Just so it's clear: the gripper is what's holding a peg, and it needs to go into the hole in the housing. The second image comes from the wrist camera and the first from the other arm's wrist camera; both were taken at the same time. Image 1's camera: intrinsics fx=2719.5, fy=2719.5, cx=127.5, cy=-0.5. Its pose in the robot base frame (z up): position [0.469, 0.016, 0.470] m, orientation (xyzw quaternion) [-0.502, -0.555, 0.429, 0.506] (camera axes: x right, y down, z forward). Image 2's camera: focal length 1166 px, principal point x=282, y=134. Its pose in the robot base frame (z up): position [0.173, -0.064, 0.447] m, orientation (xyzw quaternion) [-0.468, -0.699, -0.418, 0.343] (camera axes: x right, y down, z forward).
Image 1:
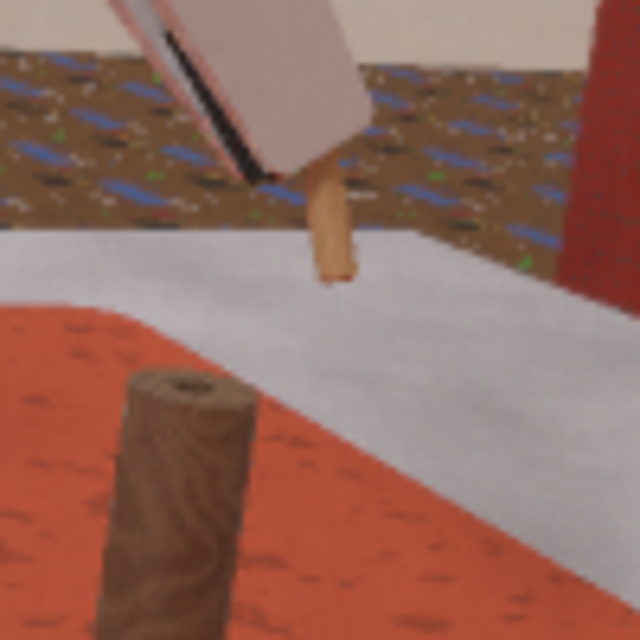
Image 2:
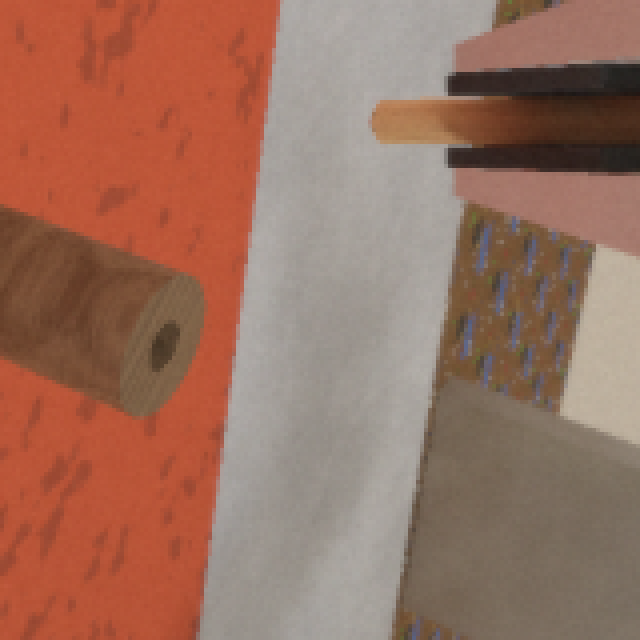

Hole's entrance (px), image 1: x=193, y=386
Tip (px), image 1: x=339, y=281
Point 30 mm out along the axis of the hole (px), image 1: x=231, y=110
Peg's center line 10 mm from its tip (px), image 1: x=325, y=196
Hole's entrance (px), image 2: x=164, y=346
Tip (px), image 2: x=380, y=122
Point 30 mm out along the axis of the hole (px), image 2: x=456, y=465
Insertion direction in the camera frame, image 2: [-0.87, -0.26, 0.42]
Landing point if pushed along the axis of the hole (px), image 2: x=323, y=105
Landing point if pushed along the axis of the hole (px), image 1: x=330, y=339
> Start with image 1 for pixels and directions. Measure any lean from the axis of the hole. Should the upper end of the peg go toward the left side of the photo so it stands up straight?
No
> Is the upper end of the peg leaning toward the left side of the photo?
Yes
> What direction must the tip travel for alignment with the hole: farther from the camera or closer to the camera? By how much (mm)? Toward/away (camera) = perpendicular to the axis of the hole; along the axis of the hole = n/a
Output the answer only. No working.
30.5 mm closer
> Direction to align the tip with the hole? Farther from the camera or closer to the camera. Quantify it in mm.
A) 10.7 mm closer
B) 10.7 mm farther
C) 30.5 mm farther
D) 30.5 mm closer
D
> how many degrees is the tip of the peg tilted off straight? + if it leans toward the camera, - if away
+10°
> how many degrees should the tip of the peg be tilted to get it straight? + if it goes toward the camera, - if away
-10°
